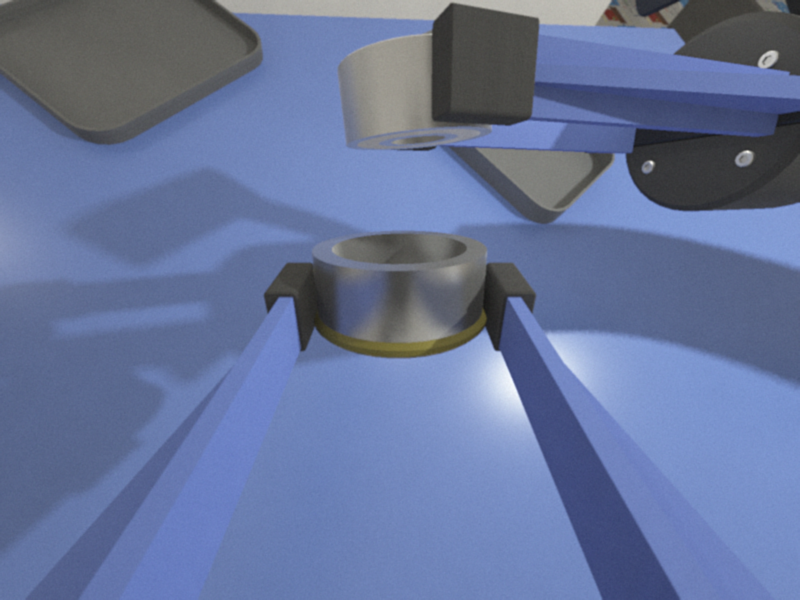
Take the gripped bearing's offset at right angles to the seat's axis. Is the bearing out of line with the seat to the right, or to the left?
right
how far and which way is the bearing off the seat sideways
5.5 mm right
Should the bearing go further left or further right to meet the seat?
left
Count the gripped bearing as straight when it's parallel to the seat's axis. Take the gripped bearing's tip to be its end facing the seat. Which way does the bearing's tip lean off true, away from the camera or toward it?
Toward
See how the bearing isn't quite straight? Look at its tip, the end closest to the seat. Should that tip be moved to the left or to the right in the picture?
Left
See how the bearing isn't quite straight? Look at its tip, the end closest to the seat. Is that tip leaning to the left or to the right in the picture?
Right
